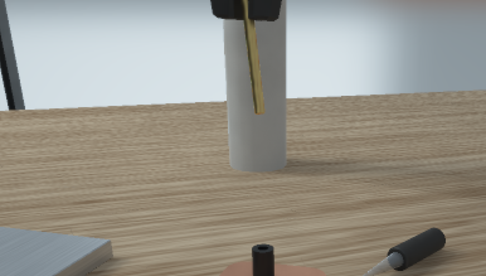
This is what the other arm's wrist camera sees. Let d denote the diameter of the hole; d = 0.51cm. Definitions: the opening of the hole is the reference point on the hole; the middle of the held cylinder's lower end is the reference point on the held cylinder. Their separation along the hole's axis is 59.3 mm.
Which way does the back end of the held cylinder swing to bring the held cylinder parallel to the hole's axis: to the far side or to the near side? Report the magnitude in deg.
near side, 9°
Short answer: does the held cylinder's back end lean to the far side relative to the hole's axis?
yes
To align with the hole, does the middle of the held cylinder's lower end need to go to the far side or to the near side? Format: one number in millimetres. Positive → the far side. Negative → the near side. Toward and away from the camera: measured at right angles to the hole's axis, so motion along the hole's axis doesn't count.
-0.6
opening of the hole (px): [262, 248]
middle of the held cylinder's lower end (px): [260, 114]
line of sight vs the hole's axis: 68°
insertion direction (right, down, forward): [-0.01, 0.91, 0.42]
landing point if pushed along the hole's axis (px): [263, 247]
